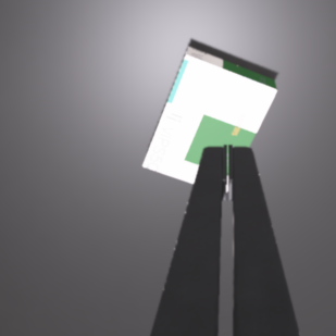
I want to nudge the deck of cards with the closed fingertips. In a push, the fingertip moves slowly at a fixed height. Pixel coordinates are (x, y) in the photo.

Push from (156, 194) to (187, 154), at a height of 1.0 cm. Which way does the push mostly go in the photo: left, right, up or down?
up

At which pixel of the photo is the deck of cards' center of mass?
(208, 123)

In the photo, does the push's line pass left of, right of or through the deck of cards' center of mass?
Through it

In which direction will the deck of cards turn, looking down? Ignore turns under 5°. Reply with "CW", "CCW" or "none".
none
